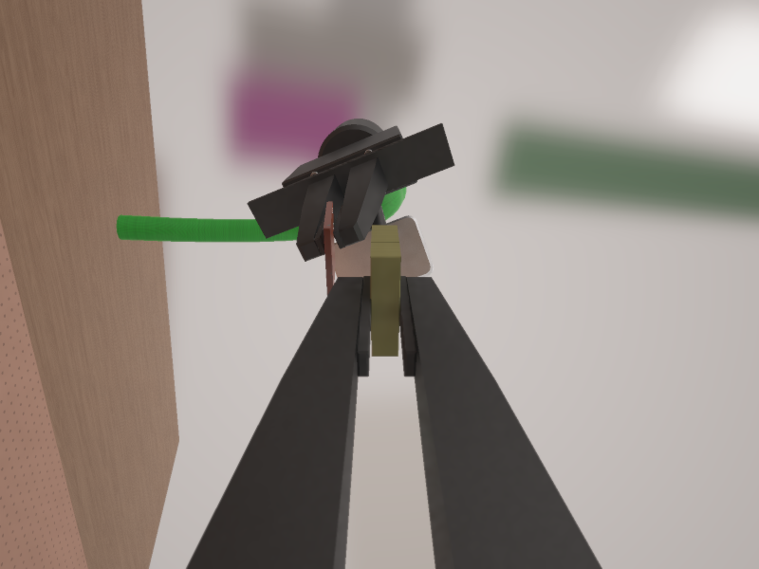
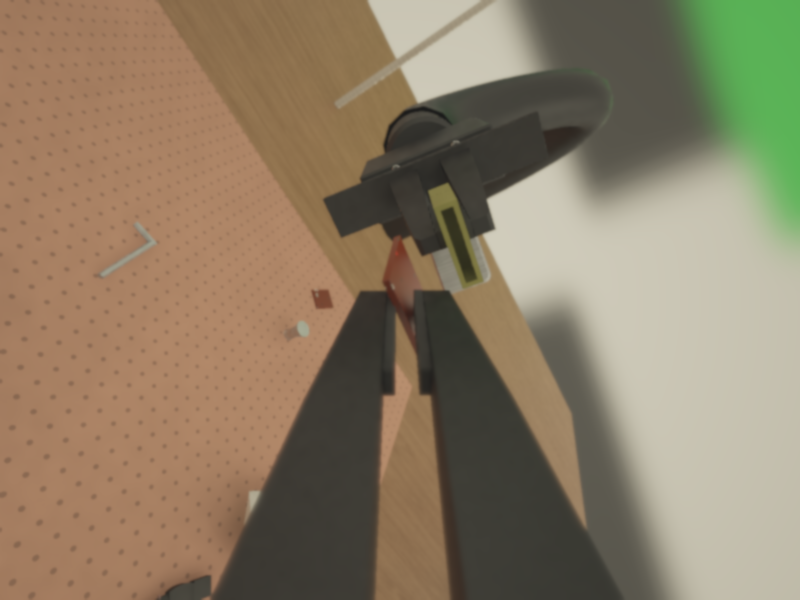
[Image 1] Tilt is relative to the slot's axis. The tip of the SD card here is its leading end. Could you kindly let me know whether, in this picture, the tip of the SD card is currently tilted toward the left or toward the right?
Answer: The tip is tilted toward the right.
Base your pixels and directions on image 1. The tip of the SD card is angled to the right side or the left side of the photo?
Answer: It is angled to the right side.
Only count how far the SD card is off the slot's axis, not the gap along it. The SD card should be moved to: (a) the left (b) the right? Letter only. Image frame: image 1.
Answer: b
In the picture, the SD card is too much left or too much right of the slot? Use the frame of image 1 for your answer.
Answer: Too much left
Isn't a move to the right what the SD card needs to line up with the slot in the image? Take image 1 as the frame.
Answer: Yes
